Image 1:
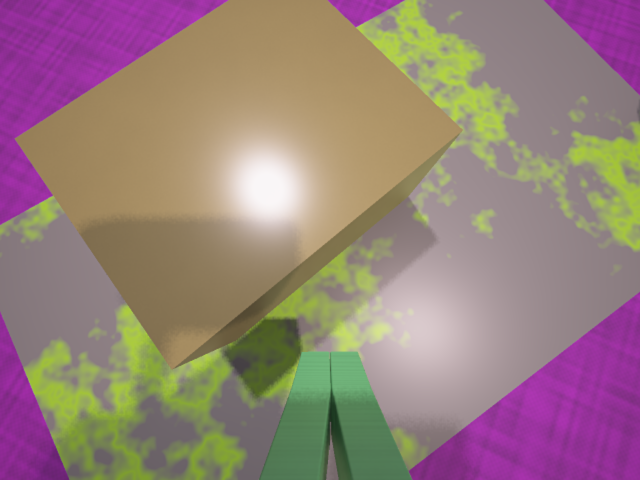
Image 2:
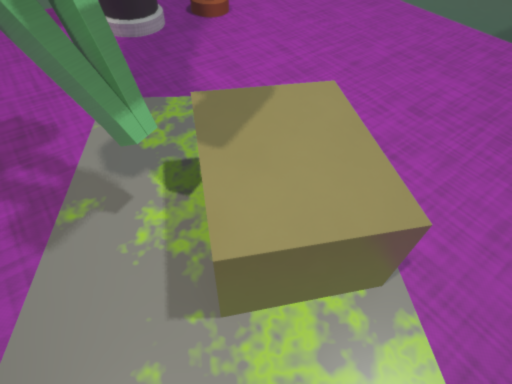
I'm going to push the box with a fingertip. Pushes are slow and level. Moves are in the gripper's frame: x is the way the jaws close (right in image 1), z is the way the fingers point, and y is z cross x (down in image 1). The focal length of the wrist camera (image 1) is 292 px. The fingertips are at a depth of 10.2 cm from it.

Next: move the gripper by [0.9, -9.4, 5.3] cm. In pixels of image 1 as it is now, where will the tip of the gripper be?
[349, 100]

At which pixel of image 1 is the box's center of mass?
[258, 174]

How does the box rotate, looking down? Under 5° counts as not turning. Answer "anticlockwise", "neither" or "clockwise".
anticlockwise

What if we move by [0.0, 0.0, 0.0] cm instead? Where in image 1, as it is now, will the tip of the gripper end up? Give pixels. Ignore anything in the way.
[329, 375]

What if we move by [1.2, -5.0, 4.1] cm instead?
[356, 210]
